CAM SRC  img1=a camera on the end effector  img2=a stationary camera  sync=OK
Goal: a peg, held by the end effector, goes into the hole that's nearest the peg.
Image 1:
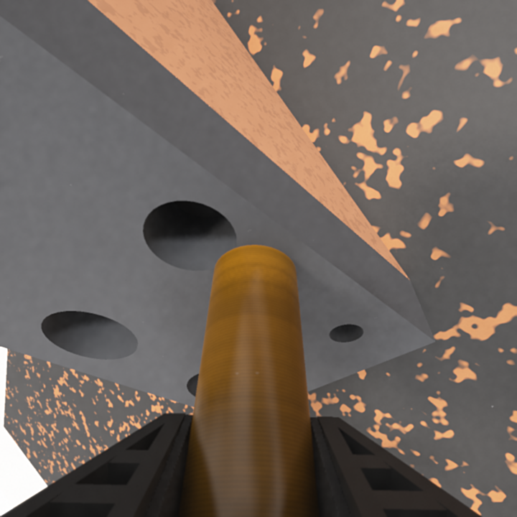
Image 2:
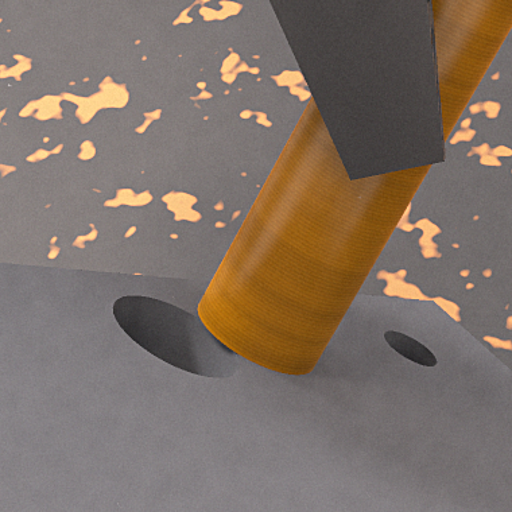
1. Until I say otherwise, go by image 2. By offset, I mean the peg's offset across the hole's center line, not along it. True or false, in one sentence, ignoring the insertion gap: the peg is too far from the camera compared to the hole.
True, it is too far from the camera.

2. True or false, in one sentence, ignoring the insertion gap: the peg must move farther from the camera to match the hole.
False, it must not move farther from the camera.

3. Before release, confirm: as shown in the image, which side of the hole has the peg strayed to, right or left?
Right

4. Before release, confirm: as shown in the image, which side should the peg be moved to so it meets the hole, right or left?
Left

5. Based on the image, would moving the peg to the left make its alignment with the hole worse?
No
